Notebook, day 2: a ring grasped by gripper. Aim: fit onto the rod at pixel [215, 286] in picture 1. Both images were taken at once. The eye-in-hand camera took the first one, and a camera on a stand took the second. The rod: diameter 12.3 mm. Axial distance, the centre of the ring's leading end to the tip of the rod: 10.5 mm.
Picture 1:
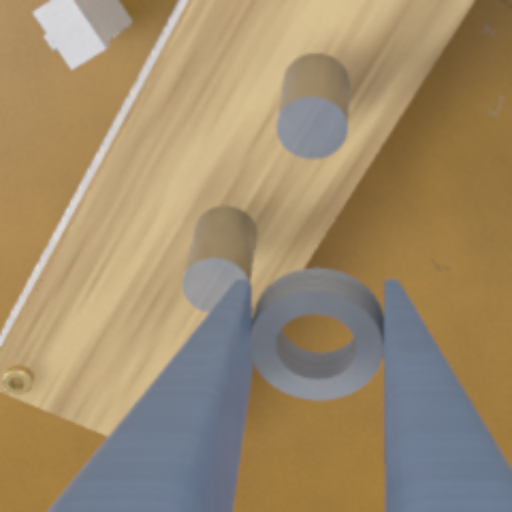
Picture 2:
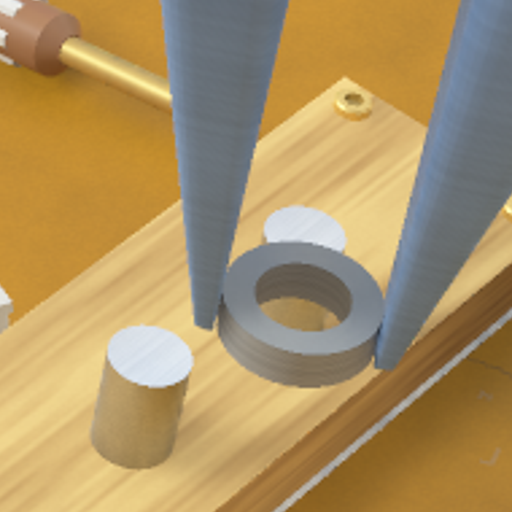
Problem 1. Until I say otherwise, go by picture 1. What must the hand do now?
Shift the ring 19.1 mm left and 3.2 mm farther from the camera. Then guide it straight on.
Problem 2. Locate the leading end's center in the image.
(319, 321)
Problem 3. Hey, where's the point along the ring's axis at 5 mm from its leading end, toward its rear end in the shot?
(316, 340)
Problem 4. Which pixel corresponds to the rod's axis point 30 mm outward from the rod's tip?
(193, 401)
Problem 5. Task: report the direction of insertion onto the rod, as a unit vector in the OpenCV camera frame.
[0.00, -0.38, 0.92]
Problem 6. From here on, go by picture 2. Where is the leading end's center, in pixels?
(296, 331)
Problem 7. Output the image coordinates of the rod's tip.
(150, 355)
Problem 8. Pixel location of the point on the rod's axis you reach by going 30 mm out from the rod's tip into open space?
(183, 201)
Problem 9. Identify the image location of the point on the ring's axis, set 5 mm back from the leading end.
(301, 306)
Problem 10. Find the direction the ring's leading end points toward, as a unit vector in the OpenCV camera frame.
[-0.08, 0.77, 0.64]
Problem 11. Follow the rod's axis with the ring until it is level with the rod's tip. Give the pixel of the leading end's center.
(283, 384)
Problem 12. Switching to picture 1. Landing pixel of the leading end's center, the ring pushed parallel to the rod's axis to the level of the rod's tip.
(321, 284)
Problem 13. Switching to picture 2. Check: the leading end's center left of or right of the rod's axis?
right
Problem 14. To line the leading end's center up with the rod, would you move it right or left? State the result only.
left
